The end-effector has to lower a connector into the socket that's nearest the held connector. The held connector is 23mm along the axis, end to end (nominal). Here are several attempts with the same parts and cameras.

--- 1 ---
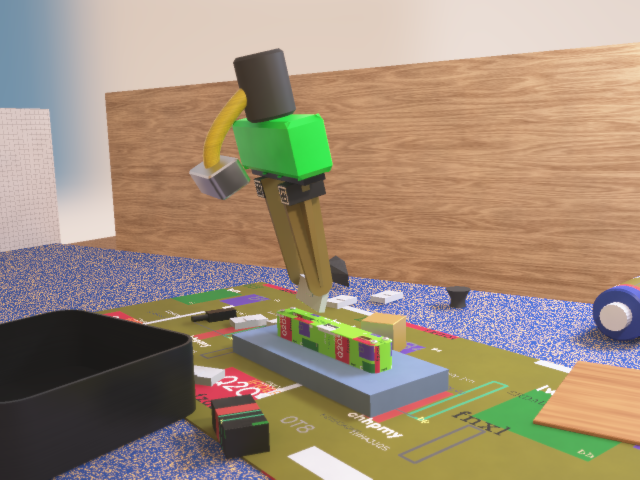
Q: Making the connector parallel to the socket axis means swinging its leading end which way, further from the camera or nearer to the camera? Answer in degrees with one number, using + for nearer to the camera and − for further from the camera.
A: 5.2
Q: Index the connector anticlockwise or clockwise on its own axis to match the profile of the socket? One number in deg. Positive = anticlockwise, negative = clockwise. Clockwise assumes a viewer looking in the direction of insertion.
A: -0.6
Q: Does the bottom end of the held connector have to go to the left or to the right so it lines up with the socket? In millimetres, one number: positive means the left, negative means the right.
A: 8.4
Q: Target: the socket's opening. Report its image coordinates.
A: (301, 316)
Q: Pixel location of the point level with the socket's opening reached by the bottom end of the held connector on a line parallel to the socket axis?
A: (310, 314)
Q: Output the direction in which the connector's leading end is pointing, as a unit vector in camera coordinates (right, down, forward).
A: [-0.21, 0.95, 0.24]

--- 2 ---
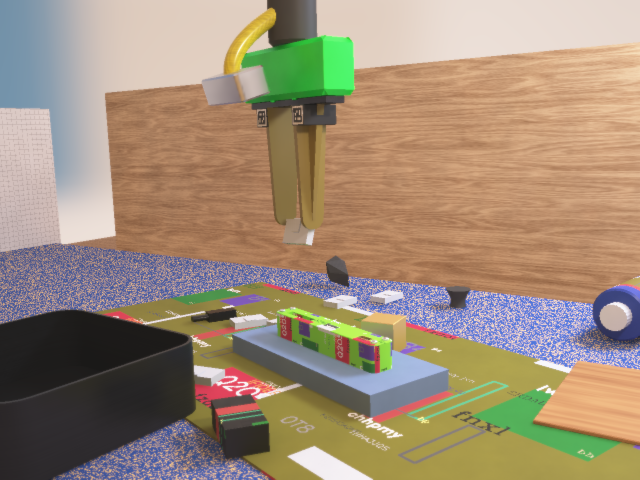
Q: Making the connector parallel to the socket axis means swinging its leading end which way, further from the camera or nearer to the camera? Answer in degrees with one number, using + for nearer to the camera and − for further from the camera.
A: -14.8
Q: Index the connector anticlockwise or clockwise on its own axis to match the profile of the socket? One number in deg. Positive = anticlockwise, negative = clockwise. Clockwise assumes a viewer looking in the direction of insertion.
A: -0.1
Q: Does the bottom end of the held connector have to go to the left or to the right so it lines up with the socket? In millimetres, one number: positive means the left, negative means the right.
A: -1.9
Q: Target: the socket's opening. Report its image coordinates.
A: (301, 316)
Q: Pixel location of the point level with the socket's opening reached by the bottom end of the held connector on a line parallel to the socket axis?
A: (299, 315)
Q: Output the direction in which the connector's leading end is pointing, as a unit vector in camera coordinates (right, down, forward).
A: [-0.18, 0.98, -0.10]

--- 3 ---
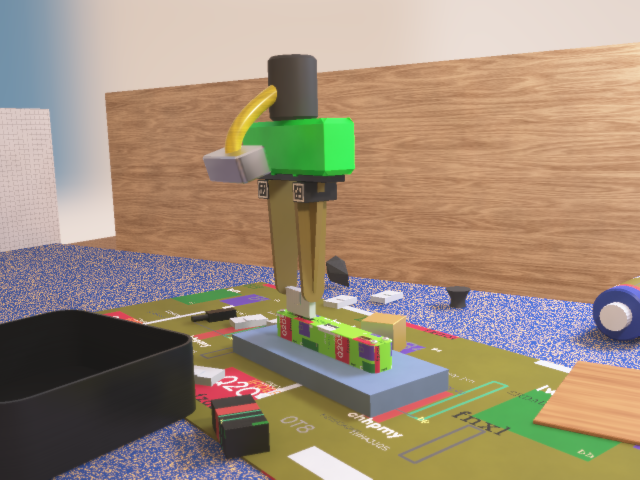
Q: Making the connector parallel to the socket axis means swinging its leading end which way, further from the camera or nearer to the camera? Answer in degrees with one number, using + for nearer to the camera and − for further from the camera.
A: 0.0
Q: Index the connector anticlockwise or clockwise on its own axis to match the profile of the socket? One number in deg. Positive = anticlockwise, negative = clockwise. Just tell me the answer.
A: 0.0
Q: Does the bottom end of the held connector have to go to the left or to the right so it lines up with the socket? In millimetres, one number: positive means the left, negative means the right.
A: 0.0
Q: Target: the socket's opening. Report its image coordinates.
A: (301, 316)
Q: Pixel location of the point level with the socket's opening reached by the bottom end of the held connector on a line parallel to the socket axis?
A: (301, 316)
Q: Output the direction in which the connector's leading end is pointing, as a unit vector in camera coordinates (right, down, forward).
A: [0.03, 0.99, 0.16]

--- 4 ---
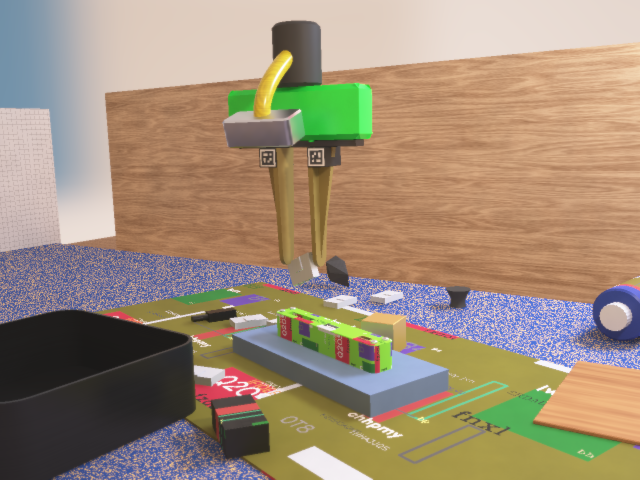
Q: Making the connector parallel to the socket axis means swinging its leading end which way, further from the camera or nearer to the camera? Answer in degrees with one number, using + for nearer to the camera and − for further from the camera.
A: -18.5
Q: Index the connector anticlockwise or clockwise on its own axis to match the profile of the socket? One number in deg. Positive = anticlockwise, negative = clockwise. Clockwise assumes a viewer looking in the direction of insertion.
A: 0.5
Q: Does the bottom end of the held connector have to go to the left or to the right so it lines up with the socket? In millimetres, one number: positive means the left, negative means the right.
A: 5.5
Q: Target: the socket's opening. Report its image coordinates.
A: (301, 316)
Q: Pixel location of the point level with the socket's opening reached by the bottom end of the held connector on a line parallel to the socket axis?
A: (306, 314)
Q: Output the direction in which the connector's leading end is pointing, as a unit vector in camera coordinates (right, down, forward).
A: [0.26, 0.95, -0.15]

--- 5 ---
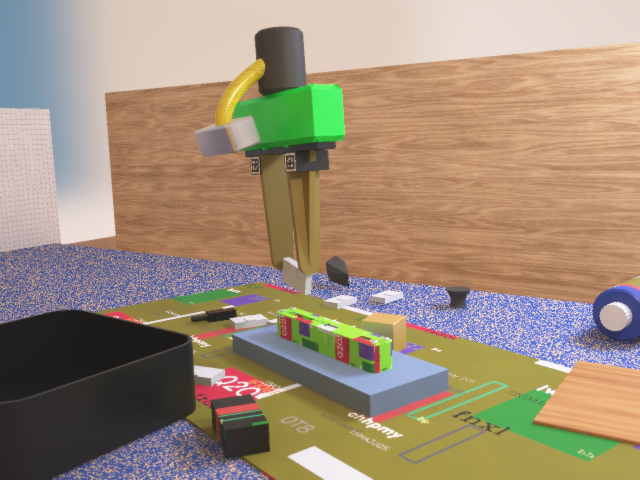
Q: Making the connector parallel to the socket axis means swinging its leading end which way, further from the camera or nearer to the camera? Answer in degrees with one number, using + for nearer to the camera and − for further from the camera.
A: 10.9
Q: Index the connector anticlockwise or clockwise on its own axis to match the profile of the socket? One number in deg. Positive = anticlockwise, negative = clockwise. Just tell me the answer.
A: 0.0
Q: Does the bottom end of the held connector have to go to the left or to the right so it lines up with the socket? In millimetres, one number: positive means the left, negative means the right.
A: -3.6
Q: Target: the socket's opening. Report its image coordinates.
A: (301, 316)
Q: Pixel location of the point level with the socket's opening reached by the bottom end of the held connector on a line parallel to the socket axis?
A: (297, 314)
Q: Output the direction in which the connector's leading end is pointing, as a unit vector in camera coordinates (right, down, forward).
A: [-0.06, 0.94, 0.34]
